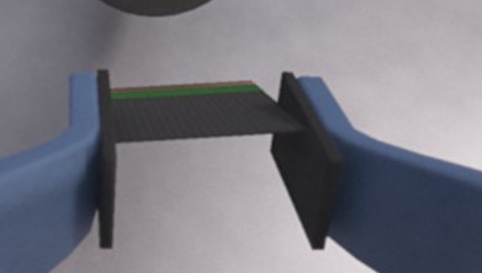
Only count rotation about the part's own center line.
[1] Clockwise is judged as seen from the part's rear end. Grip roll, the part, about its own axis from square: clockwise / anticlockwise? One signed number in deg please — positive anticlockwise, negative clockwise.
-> 4
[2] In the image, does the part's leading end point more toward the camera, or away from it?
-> away
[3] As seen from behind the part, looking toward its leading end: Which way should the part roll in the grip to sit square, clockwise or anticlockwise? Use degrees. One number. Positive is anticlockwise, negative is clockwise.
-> -4
